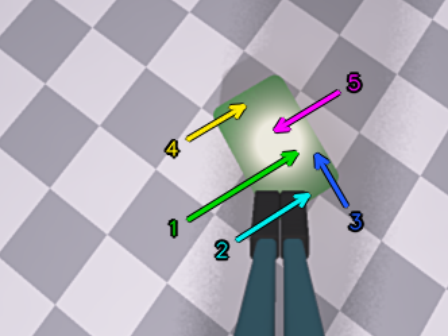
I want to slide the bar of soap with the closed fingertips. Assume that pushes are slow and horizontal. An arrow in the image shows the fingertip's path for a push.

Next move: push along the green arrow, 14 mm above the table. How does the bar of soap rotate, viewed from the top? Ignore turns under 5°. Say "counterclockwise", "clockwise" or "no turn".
counterclockwise
